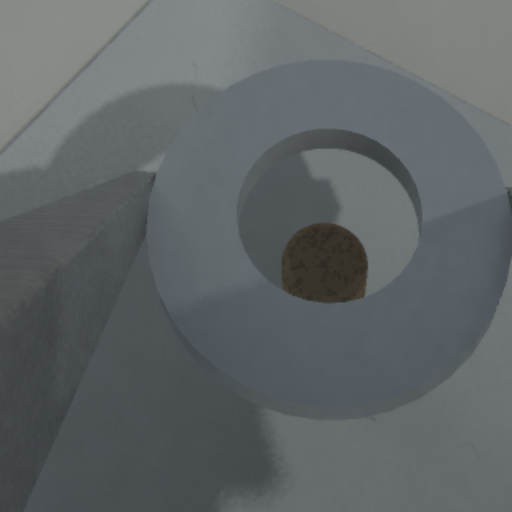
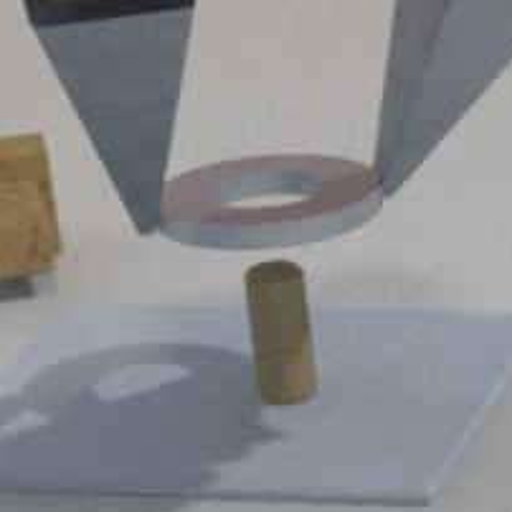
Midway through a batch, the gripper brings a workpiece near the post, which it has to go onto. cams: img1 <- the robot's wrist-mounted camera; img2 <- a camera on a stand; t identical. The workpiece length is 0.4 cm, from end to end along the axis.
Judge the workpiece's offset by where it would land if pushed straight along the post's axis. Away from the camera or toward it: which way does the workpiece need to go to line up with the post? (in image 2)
away
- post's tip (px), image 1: x=324, y=260
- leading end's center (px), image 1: x=328, y=228
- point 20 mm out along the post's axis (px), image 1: x=327, y=170
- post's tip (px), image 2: x=273, y=268
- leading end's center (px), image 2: x=269, y=213
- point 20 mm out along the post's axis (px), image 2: x=258, y=150
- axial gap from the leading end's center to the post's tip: 9.6 mm
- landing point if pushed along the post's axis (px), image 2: x=276, y=269
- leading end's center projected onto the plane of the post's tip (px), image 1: x=327, y=268
